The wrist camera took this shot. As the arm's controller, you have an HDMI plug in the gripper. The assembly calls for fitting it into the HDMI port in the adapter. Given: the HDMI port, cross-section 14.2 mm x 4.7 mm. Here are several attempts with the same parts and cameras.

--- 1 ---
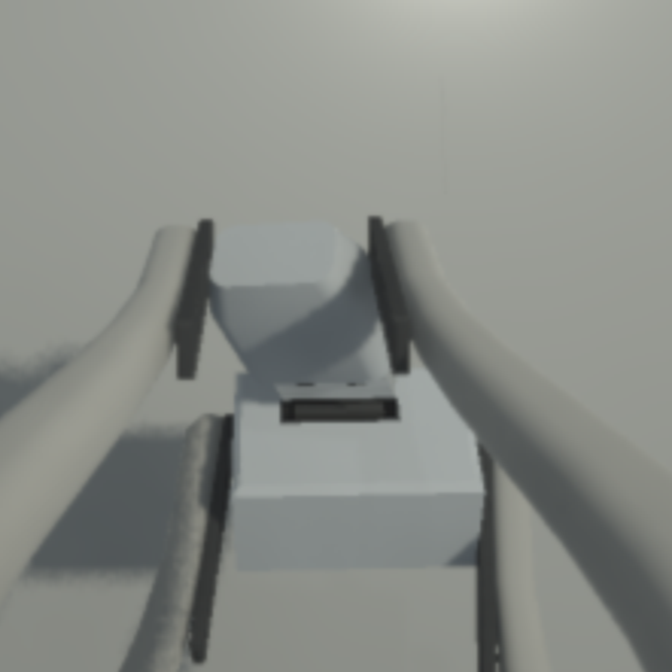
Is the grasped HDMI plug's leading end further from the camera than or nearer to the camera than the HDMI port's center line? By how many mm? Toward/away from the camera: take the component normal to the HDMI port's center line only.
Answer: 1.7 mm nearer
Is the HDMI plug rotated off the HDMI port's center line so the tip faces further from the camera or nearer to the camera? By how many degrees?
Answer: 14 deg further
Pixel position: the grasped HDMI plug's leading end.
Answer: (340,381)
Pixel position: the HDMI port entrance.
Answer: (339,404)
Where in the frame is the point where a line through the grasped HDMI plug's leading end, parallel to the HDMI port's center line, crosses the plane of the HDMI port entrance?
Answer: (339,415)
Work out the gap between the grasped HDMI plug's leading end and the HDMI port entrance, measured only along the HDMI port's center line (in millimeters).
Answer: 6.4

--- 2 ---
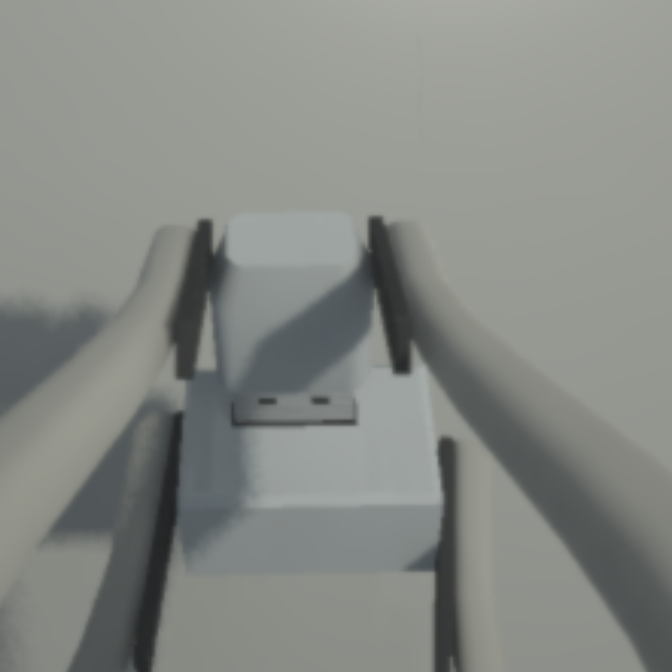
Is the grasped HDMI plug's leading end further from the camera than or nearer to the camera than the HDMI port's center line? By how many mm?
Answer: 0.0 mm
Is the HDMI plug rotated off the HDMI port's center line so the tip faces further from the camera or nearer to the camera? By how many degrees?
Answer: 0 deg
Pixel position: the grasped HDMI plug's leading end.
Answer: (294,405)
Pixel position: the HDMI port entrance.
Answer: (294,406)
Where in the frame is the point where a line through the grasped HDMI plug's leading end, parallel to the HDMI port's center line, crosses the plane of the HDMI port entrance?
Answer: (294,406)
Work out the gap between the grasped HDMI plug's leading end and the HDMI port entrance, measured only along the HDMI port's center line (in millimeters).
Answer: 0.2

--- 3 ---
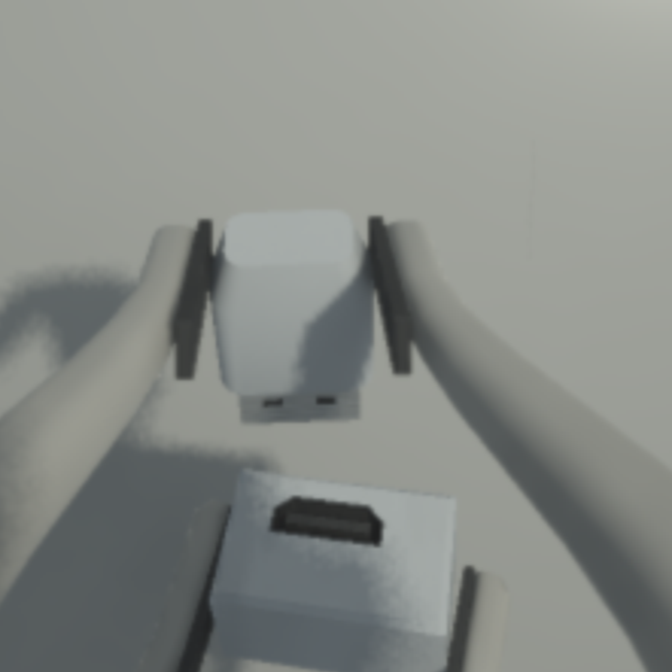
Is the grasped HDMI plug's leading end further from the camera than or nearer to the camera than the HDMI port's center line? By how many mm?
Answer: 0.4 mm further
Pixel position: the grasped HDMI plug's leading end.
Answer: (300,406)
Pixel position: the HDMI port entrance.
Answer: (327,519)
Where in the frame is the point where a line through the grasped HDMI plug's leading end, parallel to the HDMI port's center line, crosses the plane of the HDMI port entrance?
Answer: (314,518)
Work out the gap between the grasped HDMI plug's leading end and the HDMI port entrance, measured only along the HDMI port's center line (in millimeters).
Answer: 24.9

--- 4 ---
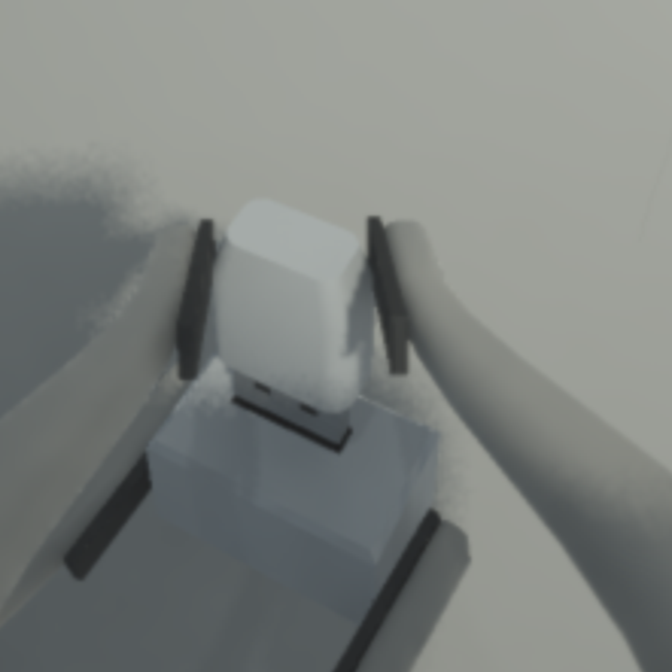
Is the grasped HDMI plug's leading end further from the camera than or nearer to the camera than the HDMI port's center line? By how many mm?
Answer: 0.0 mm
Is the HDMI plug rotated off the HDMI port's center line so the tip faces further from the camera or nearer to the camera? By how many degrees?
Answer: 0 deg
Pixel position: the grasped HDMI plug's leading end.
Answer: (294,405)
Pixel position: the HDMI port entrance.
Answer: (294,410)
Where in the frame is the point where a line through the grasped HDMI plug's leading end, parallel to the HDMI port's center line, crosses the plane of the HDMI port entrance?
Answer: (295,409)
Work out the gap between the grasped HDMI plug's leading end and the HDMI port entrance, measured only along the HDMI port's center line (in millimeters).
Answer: 0.9

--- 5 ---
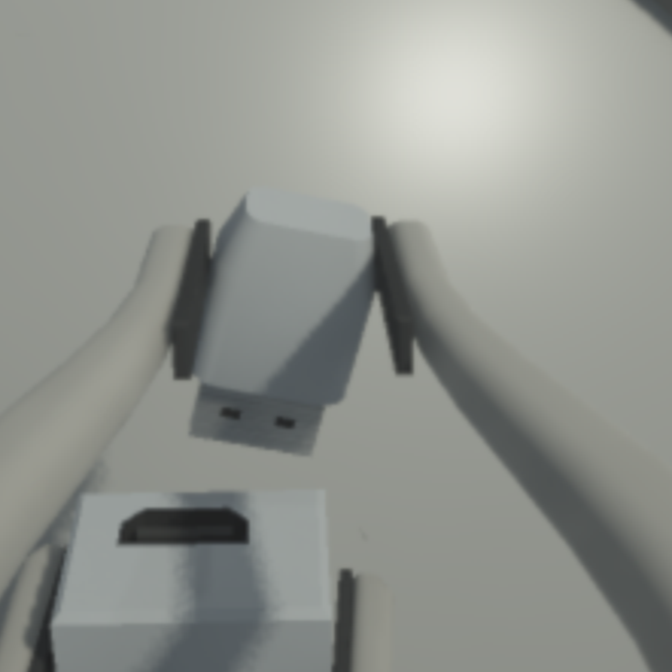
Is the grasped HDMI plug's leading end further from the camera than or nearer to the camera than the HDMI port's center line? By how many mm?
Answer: 1.6 mm further
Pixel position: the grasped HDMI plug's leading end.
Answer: (250,434)
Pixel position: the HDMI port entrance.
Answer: (184,526)
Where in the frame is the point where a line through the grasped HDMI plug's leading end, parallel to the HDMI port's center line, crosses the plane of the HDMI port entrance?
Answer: (253,509)
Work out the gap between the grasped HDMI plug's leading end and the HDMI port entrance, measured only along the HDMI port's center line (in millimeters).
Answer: 11.2

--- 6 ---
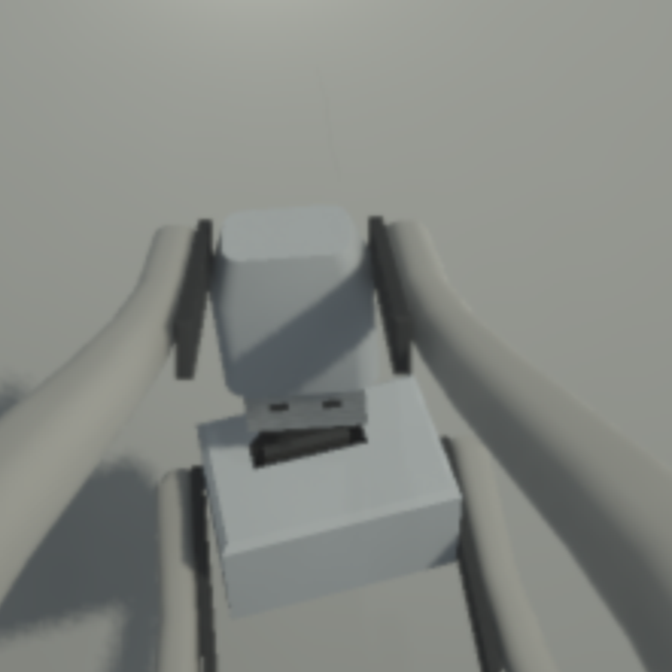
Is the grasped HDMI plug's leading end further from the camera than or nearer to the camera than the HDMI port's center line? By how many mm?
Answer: 4.5 mm nearer
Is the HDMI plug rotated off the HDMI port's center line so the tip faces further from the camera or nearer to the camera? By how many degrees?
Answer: 2 deg nearer
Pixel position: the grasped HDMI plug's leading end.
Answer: (307,413)
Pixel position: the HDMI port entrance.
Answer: (306,437)
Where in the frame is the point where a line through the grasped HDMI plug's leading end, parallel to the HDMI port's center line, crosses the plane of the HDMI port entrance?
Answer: (310,469)
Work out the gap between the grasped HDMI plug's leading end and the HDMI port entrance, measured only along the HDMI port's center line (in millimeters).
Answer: 11.6

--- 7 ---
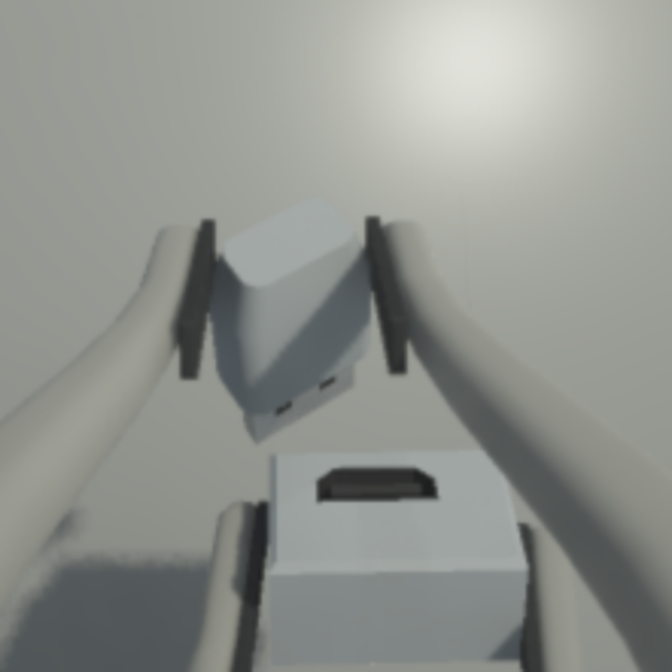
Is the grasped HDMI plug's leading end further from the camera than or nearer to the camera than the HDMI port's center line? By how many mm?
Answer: 0.1 mm further
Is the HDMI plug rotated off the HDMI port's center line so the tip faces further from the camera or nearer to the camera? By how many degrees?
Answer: 15 deg further
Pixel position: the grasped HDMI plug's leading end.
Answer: (296,402)
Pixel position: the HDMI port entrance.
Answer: (376,483)
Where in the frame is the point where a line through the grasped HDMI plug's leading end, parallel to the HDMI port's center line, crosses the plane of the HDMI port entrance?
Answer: (297,481)
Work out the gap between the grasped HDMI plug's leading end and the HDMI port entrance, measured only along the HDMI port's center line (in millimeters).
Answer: 12.7

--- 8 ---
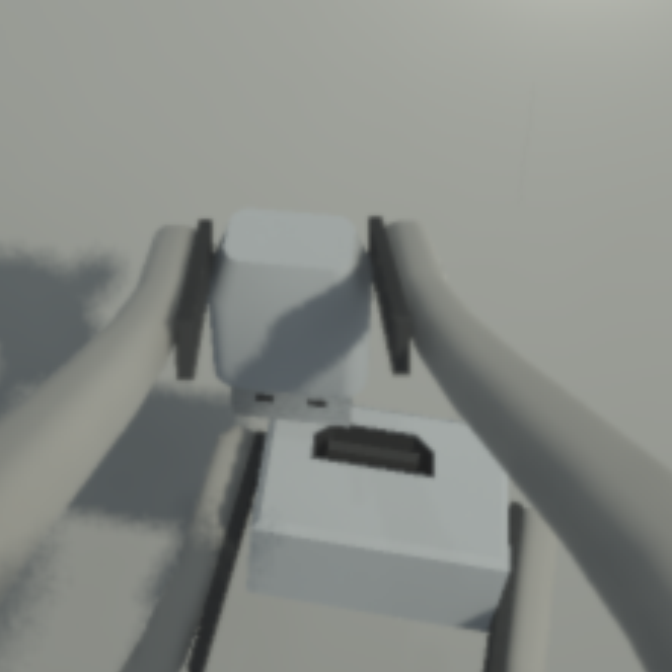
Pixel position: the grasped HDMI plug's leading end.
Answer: (293,405)
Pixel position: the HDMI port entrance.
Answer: (374,447)
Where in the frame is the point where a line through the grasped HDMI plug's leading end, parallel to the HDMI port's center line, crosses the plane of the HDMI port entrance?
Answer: (290,435)
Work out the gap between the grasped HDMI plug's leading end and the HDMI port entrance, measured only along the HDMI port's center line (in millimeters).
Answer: 6.5
